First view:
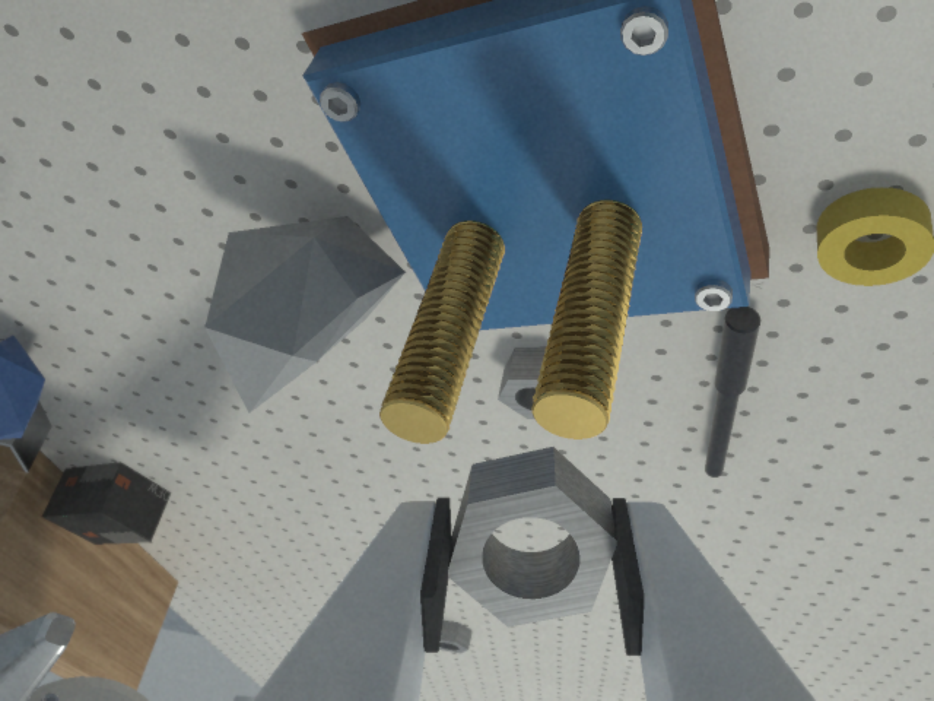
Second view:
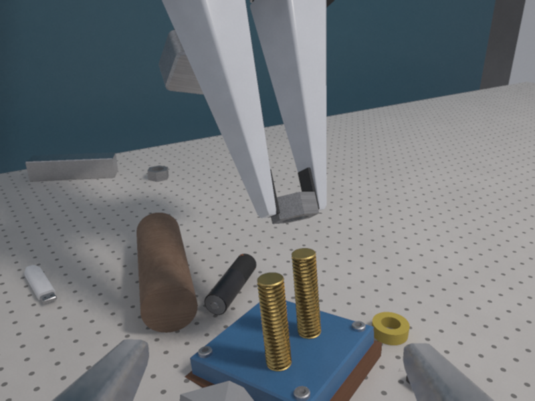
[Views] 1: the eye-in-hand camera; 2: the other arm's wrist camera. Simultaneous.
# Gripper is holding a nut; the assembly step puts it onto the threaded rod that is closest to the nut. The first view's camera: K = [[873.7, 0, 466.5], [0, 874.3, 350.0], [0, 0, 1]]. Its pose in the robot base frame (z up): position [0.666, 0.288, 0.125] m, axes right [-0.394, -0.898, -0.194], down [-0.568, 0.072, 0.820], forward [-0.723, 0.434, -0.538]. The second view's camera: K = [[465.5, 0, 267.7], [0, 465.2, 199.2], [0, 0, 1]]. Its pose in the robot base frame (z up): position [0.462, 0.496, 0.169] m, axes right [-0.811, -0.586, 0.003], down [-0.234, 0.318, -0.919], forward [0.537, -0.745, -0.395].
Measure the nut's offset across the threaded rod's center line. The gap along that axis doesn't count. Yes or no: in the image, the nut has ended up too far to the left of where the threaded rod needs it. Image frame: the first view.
Yes
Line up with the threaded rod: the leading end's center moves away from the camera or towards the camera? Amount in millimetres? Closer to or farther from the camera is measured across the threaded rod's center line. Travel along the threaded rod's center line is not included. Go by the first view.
Away, 1 mm
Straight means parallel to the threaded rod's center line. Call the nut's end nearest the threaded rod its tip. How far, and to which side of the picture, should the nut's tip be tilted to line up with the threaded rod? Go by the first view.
7° to the right
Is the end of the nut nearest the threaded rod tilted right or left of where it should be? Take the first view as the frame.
left
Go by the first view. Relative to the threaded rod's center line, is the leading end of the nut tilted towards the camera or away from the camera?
Away
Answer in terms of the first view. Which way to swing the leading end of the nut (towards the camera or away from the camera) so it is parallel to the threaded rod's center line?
Towards
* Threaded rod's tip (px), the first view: (569, 417)
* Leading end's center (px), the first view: (530, 514)
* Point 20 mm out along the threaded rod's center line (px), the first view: (544, 535)
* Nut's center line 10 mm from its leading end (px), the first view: (530, 558)
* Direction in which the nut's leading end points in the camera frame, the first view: [0.06, -0.38, 0.92]
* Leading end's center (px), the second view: (295, 219)
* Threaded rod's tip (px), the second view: (303, 252)
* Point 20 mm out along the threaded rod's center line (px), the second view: (300, 213)
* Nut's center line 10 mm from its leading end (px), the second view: (291, 197)
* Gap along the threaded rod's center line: 18 mm
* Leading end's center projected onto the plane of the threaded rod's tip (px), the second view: (298, 254)
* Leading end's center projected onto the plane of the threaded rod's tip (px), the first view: (553, 411)
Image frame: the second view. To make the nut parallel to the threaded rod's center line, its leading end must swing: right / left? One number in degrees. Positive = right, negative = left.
-8
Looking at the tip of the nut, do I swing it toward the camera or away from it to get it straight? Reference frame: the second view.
Away
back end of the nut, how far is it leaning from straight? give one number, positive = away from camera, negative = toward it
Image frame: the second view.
+29°
